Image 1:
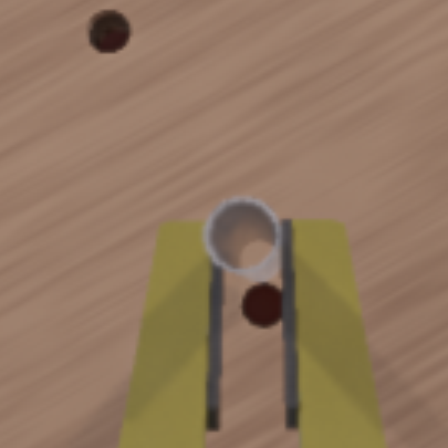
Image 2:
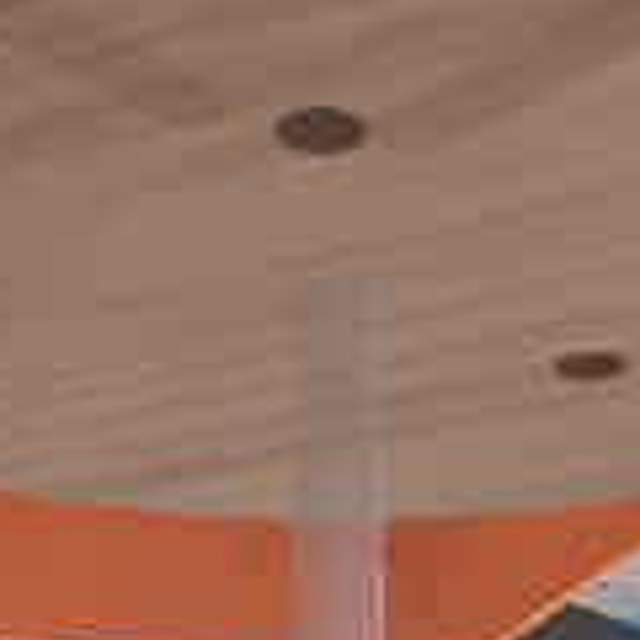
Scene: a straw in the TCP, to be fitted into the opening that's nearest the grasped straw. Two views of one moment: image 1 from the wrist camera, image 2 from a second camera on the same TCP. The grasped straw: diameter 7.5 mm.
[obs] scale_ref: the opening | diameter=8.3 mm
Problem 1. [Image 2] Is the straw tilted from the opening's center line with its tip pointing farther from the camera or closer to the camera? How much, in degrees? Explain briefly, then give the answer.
If it were straight, the straw would be seen about 65° from end-on
It's seen about 65° from end-on
Its tail end leans 65 - 65 = 0°
=> 0°
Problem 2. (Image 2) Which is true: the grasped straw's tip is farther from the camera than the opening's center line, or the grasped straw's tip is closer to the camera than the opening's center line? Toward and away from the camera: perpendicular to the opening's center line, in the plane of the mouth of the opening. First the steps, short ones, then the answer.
Tip at (332, 296), opening at (321, 131)
Gap along the axis ≈ 11.7 mm
Pushed straight in, it lands at (331, 175)
Its miss has a component of 44.0 px farther from the camera
Scale that way ≈ 5.61 px/mm
Offset = 44.0 / 5.61 = 7.8 mm
=> farther
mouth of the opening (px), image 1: (264, 305)
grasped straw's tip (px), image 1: (259, 260)
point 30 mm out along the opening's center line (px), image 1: (264, 306)
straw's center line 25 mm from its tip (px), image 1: (256, 256)
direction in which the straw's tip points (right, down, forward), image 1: [-0.04, 0.12, 0.99]
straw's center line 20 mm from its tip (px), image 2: (337, 510)
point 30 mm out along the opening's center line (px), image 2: (323, 458)
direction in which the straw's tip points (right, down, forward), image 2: [-0.04, -0.97, 0.24]
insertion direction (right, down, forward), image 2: [-0.02, -0.97, 0.24]
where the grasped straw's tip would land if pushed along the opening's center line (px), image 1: (259, 261)
